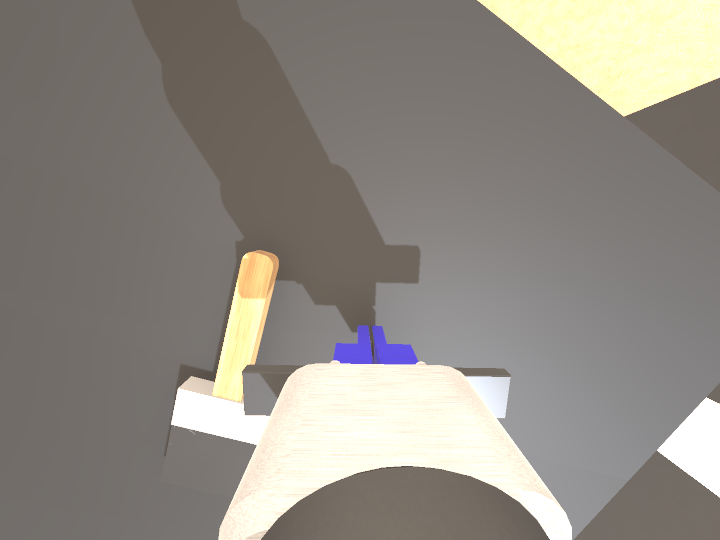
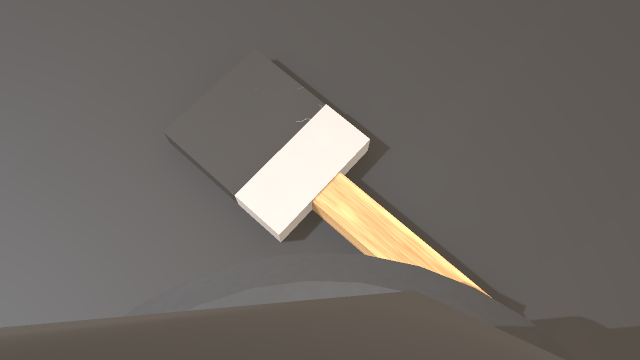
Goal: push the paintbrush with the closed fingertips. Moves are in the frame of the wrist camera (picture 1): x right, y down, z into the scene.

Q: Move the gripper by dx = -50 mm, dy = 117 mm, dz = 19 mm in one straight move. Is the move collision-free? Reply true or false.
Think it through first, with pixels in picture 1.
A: Path of the gripper's tip: [369, 336] to [296, 497]
Height above the table: 8 mm to 8 mm
Nothing is in the way.
Answer: true
